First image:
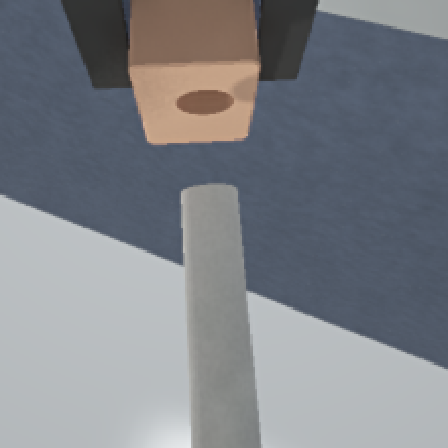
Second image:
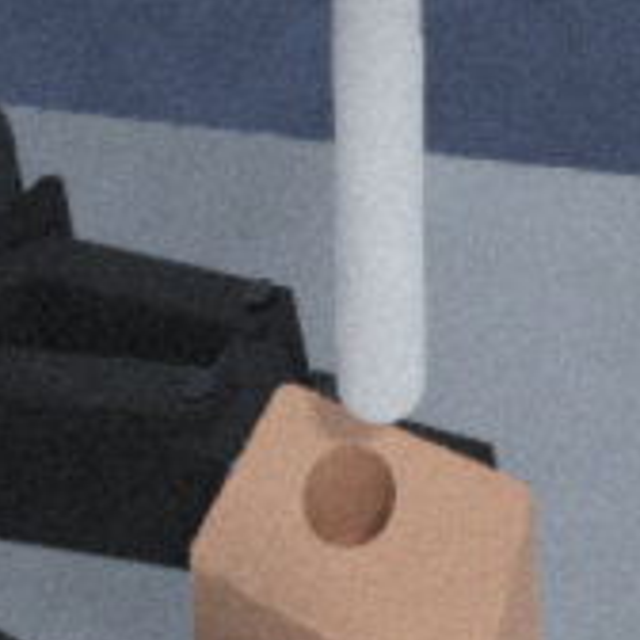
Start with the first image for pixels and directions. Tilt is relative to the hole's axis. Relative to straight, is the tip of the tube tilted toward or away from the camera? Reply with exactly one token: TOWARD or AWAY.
TOWARD

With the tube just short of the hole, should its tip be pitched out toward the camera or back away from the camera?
Back away from the camera

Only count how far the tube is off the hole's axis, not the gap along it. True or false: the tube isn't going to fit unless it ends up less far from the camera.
True

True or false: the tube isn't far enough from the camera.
False
